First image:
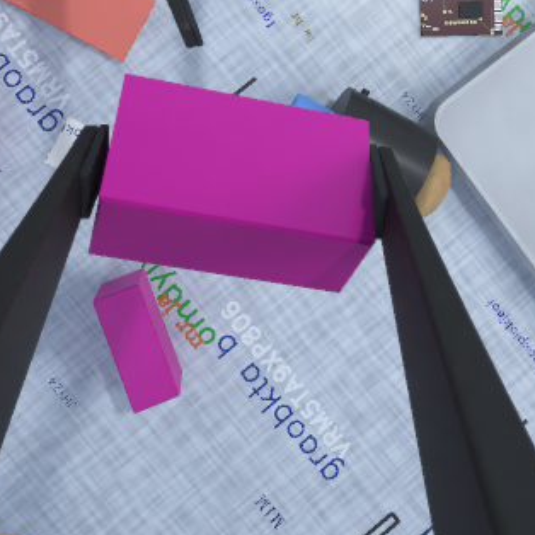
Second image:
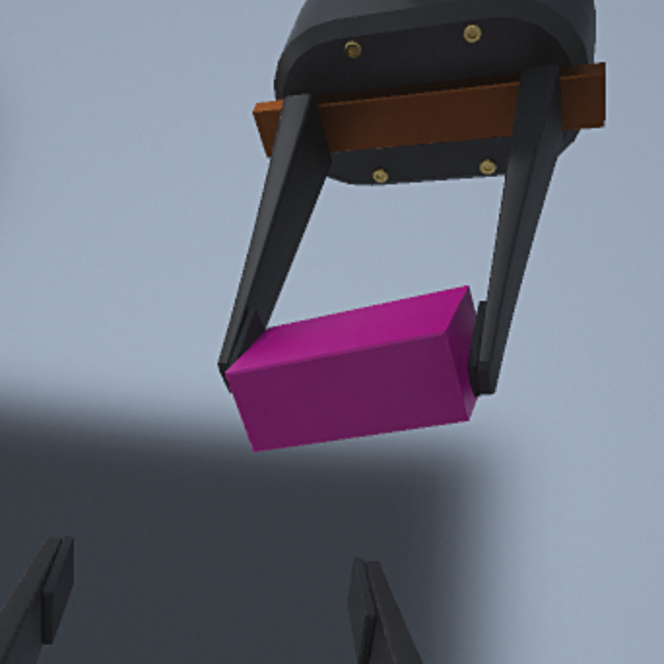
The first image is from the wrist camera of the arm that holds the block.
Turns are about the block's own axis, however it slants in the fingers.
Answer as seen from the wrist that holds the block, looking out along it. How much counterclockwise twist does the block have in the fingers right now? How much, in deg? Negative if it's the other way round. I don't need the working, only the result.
-10
